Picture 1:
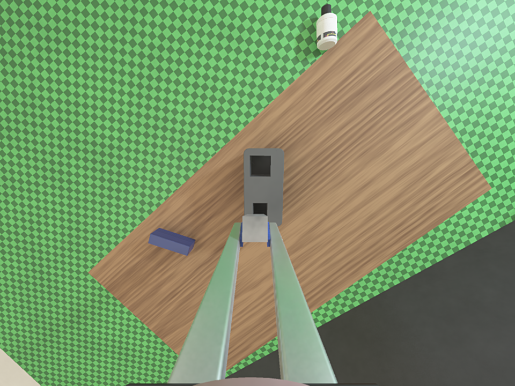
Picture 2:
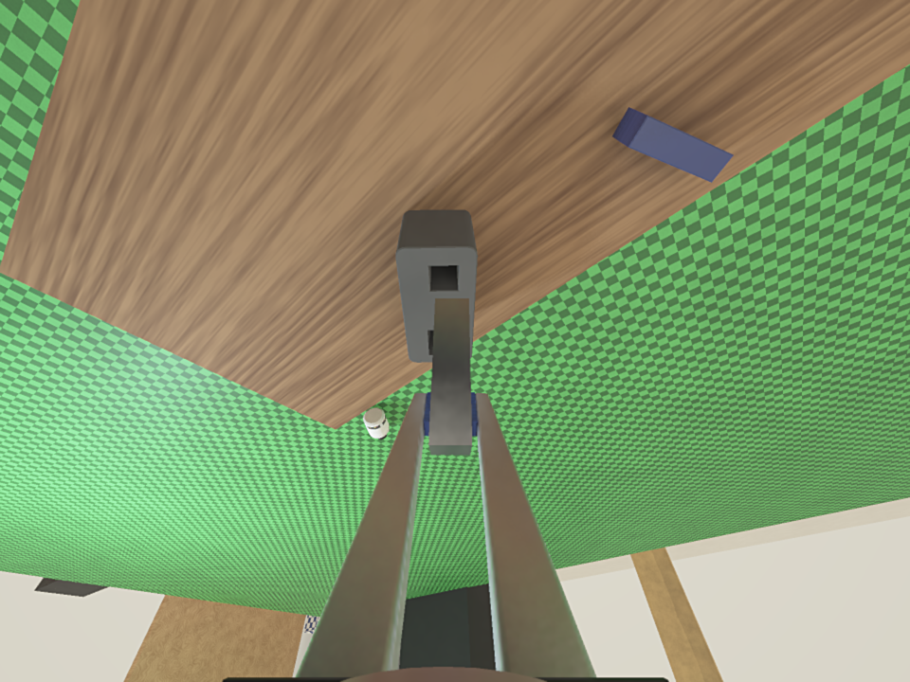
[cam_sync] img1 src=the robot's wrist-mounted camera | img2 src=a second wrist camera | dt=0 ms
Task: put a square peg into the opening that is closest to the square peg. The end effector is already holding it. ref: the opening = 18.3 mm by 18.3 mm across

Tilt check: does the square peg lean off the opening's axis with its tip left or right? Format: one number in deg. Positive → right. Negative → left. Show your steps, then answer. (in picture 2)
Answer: Tip at [452, 308]
50 mm back along its center line: [451, 394]
If it were straight, that would be at [455, 378]
The difference has a component of 4.6 px left
At about 2.2 px/mm, that's 4.6 / 2.2 = 2.1 mm
Its rear end leans asin(2.1 / 50) = 2° that way, so its tip points right
Answer: 2
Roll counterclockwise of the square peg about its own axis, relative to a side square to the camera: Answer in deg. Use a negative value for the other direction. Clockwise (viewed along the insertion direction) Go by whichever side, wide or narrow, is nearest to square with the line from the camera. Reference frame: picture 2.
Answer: 1
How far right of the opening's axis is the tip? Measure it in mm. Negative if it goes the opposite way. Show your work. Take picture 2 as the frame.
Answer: Tip at [452, 308], opening at [444, 278]
Gap along the axis ≈ 35.5 mm
Pushed straight in, it lands at [450, 273]
Its miss has a component of 6.5 px right
Scale that way ≈ 1.6 px/mm
Offset = 6.5 / 1.6 = 4.1 mm
Answer: 4.1
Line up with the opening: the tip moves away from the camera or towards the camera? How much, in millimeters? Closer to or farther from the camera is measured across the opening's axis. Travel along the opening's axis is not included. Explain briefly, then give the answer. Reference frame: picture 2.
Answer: Picture 2: tip at [452, 308], opening at [444, 278]
Picture 1: tip at [255, 222], opening at [260, 210]
Let g be the gap along the axis, d the offset away from picture 2's camera, and s the offset to the right in picture 2
s ≈ 4.1 mm
In picture 2 it looks 16.1 mm out along the axis: 0.54 g + 0.84 d - 0.01 s = 16.1
In picture 1 it looks 13.5 mm out along the axis: 0.27 g - 0.96 d + 0.08 s = 13.5
Solving: g = 35.6 mm, d = -3.7 mm
Answer: away, 3.7 mm
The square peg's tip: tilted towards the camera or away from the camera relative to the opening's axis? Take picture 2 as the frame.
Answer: towards
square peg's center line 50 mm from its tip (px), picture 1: [255, 226]
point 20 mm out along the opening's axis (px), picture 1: [259, 214]
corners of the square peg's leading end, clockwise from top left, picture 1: [247, 214], [263, 214], [263, 230], [247, 230]
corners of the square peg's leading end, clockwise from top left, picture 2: [435, 298], [469, 298], [467, 318], [436, 317]
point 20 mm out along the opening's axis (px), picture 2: [444, 297]
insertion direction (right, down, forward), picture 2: [-0.03, -0.68, 0.73]
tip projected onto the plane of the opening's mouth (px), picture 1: [256, 212]
